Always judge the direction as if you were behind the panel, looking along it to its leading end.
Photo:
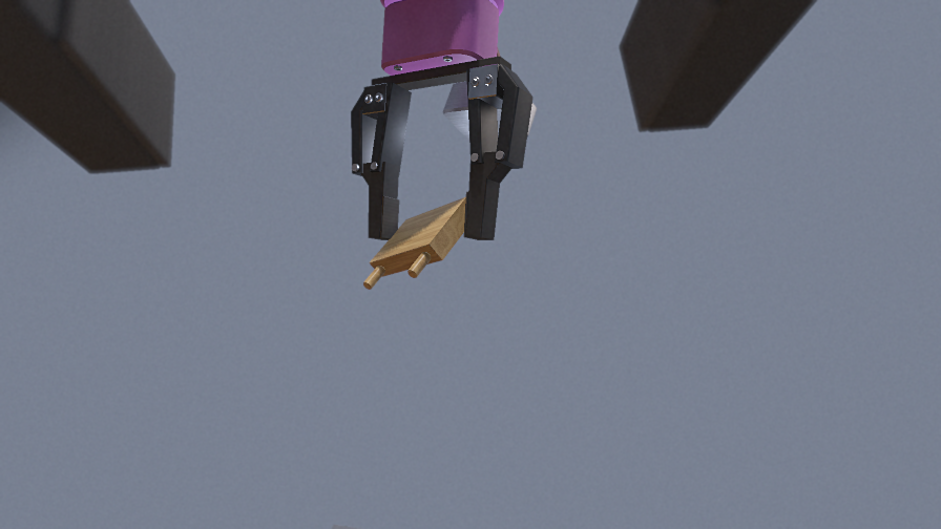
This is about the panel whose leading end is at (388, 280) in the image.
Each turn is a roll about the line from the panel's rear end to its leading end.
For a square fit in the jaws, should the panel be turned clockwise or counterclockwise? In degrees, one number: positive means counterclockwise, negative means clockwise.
19
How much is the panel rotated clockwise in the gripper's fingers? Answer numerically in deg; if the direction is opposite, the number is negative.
19
